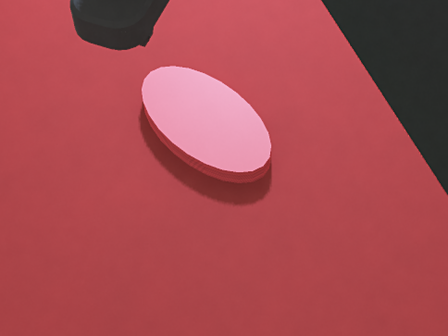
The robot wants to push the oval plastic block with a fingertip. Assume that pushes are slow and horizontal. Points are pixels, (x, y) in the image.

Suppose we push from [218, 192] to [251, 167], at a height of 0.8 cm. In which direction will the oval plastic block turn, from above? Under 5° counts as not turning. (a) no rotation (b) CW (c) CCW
c
